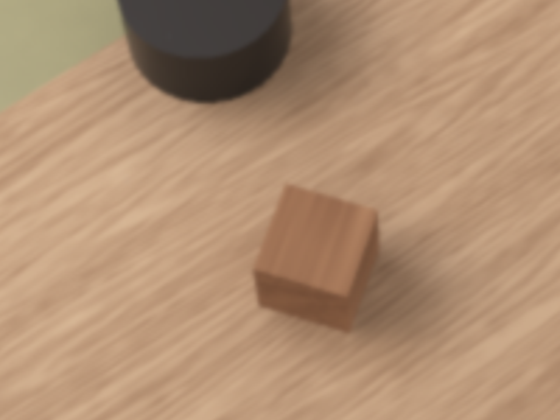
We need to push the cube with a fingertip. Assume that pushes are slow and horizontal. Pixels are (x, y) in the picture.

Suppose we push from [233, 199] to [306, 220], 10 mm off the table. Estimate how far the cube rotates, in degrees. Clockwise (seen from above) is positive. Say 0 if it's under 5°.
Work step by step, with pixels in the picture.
In the picture, it goes mostly right.
The center of mass is at [317, 258]. Projected to the push's height, it's at [318, 266].
The push's line passes above the center of mass.
Pushing right, above the center of mass, turns it clockwise.
Answer: 28
